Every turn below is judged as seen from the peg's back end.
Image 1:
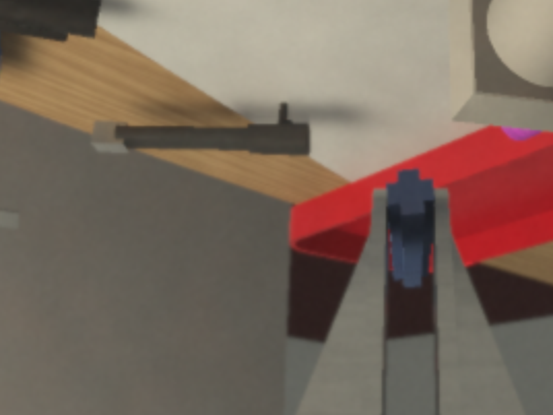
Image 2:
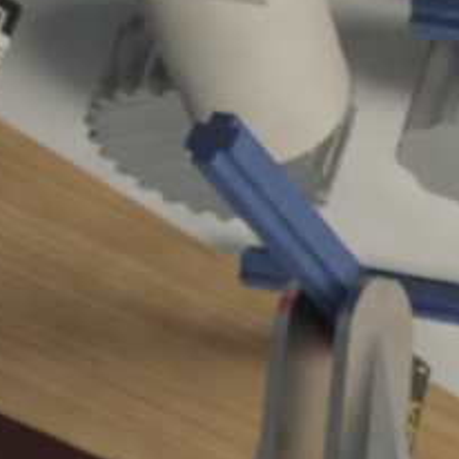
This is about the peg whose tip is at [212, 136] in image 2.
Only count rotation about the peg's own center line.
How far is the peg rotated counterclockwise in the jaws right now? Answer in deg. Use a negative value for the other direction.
+6
